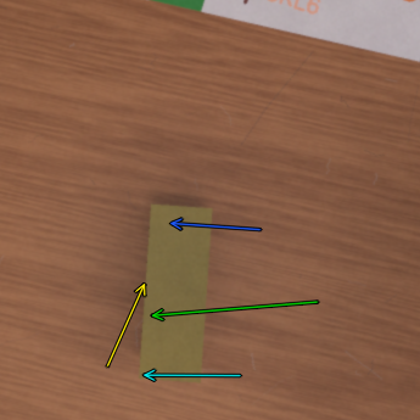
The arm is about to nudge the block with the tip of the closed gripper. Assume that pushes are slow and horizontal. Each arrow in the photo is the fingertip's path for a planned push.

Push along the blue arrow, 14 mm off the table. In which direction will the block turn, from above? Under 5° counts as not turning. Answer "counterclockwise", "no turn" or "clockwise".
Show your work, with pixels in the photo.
The push goes from (260, 229) to (171, 223).
In the photo, it goes mostly left.
The center of mass is at (174, 289).
The push's line passes above the center of mass.
Pushing left, above the center of mass, turns it counterclockwise.
Answer: counterclockwise
